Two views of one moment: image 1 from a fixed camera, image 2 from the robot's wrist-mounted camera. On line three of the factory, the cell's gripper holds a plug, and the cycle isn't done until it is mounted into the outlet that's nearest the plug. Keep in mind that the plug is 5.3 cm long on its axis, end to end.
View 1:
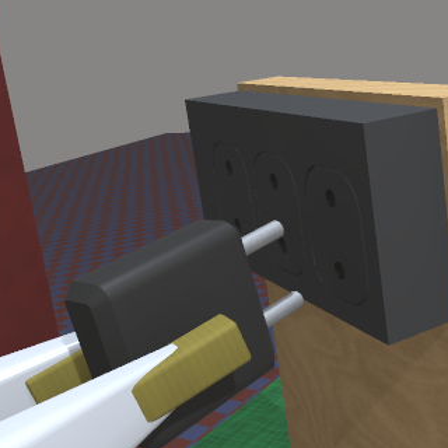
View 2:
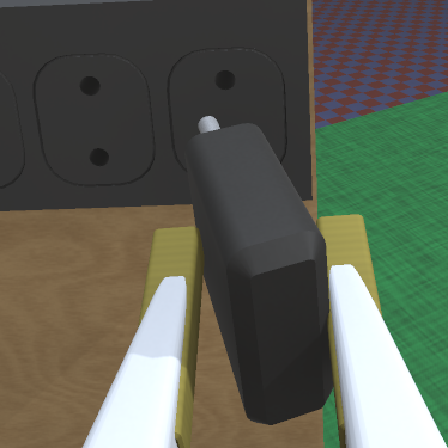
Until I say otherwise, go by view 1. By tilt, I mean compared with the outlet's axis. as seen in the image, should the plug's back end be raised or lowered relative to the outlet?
it should be raised.
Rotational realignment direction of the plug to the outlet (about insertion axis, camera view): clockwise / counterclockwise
clockwise
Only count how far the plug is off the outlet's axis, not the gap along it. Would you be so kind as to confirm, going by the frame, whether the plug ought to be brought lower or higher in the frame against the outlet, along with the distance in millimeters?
Higher, 4 mm
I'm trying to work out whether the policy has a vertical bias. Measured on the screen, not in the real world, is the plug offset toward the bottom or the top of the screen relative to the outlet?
Bottom
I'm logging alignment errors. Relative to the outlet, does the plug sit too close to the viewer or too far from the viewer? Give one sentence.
It sits too far from the viewer.
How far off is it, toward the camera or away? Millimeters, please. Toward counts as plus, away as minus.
-5 mm
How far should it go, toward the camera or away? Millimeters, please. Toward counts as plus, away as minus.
+5 mm
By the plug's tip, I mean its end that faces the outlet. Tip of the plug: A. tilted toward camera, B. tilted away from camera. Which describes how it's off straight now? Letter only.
B
